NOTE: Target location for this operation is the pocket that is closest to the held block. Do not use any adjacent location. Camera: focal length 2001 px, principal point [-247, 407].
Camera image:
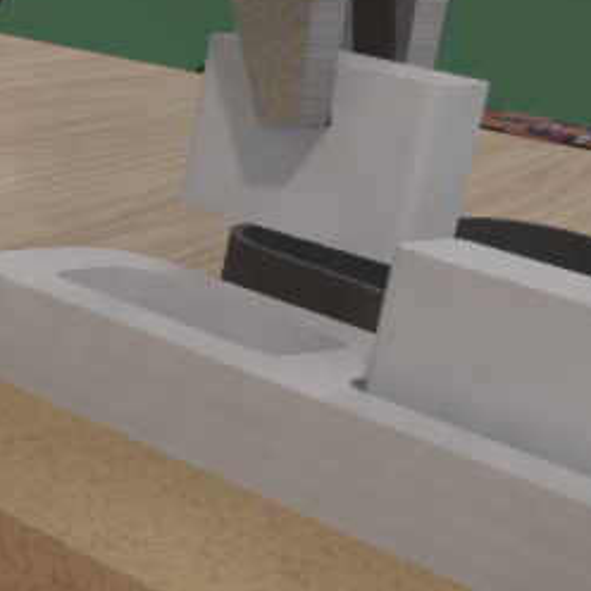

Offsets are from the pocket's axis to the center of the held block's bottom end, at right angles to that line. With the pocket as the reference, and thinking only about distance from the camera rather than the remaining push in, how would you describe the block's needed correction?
Closer to the camera
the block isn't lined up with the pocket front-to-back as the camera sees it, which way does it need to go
forward, toward the camera
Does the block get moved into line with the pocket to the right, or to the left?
left
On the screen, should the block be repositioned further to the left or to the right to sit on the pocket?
It should be repositioned further to the left.
